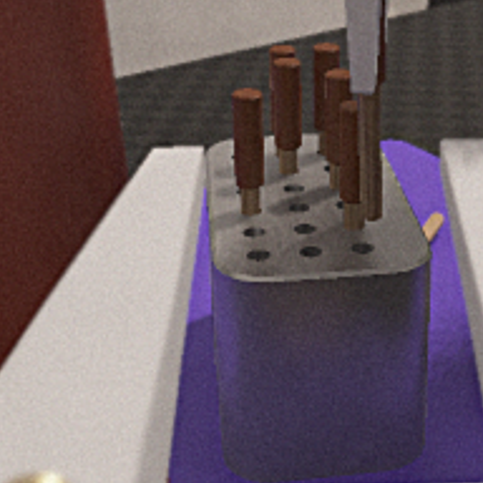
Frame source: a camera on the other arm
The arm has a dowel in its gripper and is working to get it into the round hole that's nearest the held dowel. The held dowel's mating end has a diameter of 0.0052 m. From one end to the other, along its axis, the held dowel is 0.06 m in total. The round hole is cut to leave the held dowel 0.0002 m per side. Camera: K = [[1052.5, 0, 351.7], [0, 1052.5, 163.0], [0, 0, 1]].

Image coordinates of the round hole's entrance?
(362, 248)
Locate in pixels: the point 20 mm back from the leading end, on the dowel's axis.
(370, 142)
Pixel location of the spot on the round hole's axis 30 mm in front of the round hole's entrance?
(363, 130)
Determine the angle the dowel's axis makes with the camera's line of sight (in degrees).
56
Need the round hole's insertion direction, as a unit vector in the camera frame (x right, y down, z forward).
[-0.01, 0.92, 0.38]
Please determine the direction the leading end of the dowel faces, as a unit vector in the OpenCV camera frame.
[0.03, 0.85, 0.52]
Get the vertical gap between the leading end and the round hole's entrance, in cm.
0.79
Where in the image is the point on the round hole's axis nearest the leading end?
(362, 218)
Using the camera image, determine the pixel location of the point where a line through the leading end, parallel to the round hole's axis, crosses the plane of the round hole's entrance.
(371, 244)
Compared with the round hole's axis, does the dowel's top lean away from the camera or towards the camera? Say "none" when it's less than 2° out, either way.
towards
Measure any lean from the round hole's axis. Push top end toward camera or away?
away
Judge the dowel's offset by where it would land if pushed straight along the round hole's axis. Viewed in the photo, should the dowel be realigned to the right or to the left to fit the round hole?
Left
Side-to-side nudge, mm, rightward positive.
-2.1 mm
